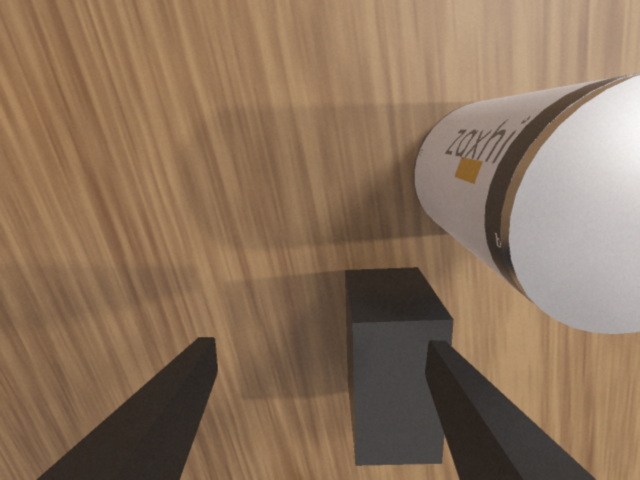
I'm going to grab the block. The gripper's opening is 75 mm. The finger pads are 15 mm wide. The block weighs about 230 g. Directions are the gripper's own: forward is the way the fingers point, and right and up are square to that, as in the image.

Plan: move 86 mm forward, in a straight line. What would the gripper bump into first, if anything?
The block

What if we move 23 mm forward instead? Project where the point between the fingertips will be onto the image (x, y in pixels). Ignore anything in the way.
[321, 321]

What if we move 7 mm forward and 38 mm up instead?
[322, 248]

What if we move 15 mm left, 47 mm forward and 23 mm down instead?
[292, 334]

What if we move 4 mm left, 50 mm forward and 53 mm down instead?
[313, 380]

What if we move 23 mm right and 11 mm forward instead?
[380, 338]

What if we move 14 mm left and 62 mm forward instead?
[296, 282]

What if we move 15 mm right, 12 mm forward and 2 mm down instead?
[360, 340]
